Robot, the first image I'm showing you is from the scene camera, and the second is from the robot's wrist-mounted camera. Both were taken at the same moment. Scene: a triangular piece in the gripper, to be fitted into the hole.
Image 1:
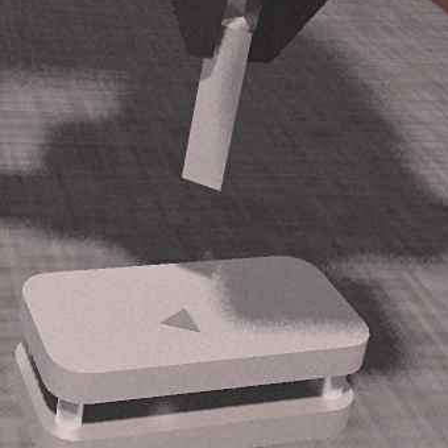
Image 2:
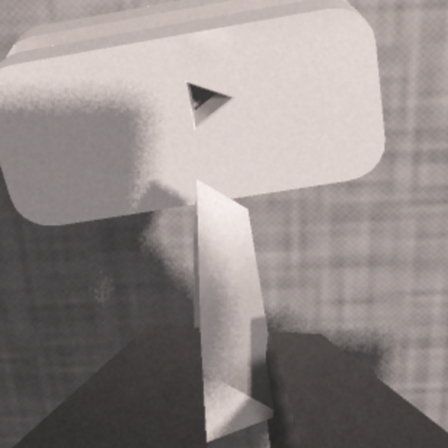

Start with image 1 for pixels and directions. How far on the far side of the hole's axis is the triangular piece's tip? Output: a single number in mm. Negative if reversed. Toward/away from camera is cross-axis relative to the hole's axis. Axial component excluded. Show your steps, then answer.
Image 1: leading end at (205,179), hole at (181,320)
Image 2: leading end at (212,207), hole at (204,103)
Let g be the gap along the axis, d the offset away from image 1's camera, and s the offset to the right in image 1
s ≈ -0.3 mm
In image 1 it looks 26.0 mm out along the axis: 0.82 g + 0.57 d = 26.0
In image 2 it looks 13.1 mm out along the axis: 0.4 g + 0.85 d - 0.34 s = 13.1
Solving: g = 31.3 mm, d = 0.6 mm
Final answer: 0.6
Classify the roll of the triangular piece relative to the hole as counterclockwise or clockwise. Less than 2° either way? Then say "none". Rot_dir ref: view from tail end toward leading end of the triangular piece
clockwise
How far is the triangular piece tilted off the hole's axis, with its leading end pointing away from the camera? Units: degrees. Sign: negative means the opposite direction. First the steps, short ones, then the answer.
If it were straight, the triangular piece would be seen about 63° from end-on
It's seen about 61° from end-on
Its tail end leans 63 - 61 = 2° toward the camera, so its leading end points away from the camera
Final answer: 2
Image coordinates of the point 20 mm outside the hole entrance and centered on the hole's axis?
(197,232)
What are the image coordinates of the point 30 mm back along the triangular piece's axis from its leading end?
(233,32)
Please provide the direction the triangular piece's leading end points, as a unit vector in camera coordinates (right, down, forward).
[-0.11, 0.91, 0.40]
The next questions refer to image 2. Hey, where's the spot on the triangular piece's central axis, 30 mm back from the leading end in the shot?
(225,395)
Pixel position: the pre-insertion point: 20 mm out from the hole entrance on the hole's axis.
(209,159)
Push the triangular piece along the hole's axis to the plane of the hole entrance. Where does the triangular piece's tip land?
(205,106)
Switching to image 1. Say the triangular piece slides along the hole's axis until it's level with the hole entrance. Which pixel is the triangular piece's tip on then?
(180,318)
